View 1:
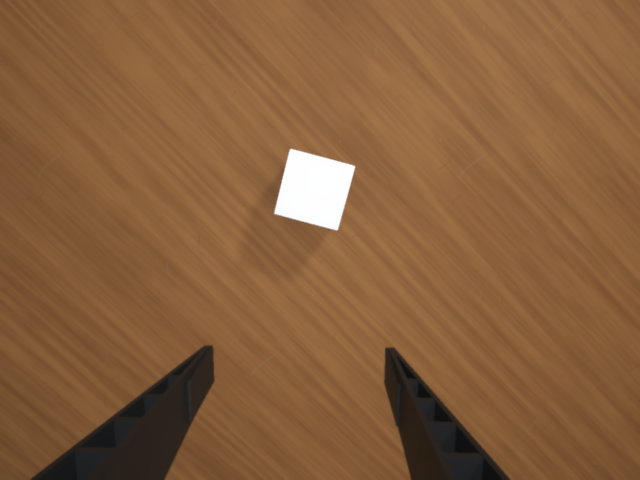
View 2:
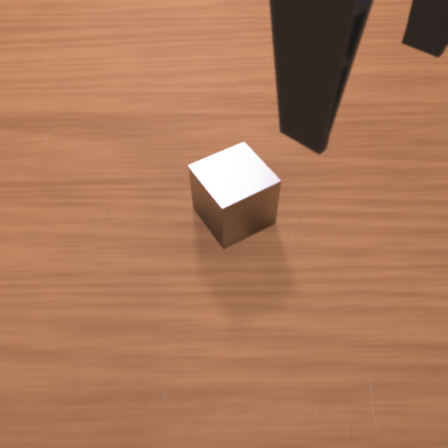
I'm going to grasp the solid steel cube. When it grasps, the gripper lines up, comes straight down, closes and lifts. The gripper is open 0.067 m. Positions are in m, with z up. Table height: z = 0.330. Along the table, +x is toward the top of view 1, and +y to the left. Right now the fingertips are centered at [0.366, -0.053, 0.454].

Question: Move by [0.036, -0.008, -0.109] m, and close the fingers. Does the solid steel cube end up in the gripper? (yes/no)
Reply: no

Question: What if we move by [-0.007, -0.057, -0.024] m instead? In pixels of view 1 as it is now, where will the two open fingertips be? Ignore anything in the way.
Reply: [354, 354] and [503, 356]

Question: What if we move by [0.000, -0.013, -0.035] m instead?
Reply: [260, 330] and [401, 332]

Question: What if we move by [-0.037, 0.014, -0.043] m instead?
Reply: [212, 393] and [342, 395]

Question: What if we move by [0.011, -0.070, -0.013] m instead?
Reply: [388, 324] and [549, 326]

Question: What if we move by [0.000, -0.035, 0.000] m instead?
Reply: [302, 364] and [474, 366]

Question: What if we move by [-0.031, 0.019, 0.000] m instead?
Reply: [169, 434] and [335, 436]

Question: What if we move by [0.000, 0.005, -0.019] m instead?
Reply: [215, 343] and [367, 345]

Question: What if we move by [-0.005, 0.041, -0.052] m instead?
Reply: [163, 326] and [291, 327]
